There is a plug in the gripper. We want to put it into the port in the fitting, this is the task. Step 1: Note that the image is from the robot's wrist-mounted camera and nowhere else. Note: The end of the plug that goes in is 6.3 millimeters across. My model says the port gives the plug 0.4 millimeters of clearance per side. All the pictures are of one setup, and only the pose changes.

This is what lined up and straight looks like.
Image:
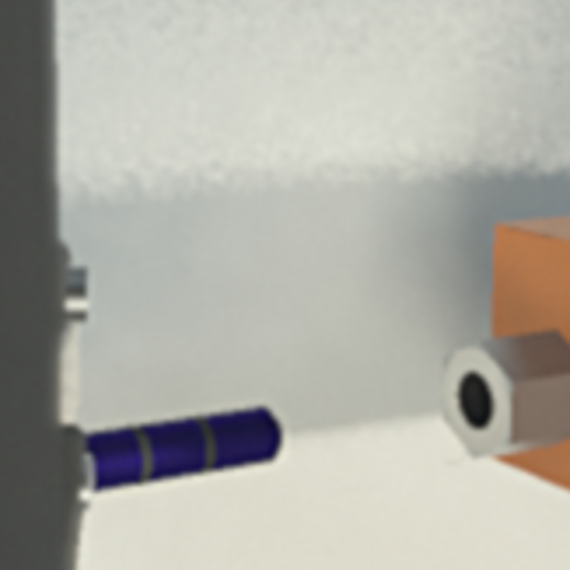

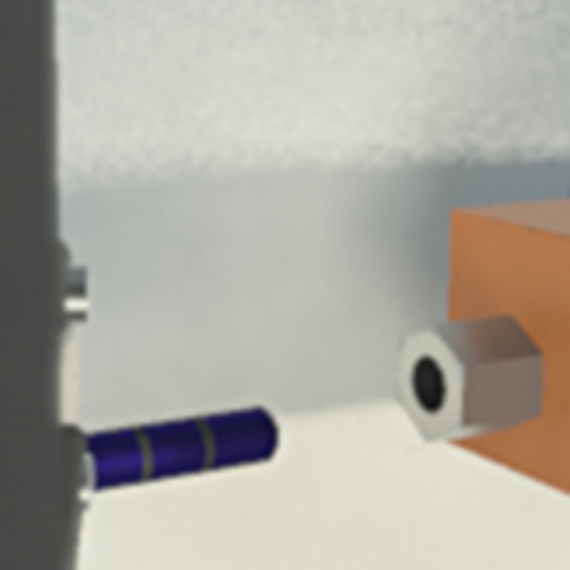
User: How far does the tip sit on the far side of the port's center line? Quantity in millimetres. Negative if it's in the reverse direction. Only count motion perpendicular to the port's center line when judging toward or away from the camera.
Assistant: -2

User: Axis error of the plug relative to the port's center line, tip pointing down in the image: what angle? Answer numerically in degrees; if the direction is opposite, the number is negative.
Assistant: 0

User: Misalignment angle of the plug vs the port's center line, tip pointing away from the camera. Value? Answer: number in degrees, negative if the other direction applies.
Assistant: 2

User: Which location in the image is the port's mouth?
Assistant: (428, 384)

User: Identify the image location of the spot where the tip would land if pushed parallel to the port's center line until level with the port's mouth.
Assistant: (442, 405)

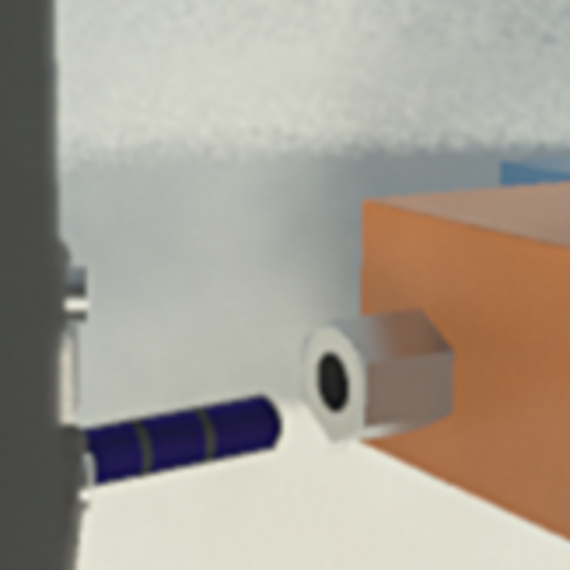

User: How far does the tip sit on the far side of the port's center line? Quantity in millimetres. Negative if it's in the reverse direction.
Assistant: -1

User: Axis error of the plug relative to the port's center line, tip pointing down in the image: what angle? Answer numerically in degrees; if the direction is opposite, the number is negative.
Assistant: -2

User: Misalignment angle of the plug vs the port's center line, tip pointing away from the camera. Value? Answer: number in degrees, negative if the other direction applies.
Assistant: -1

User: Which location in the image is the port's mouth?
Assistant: (332, 382)

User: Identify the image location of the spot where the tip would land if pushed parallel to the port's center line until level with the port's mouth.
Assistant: (341, 410)
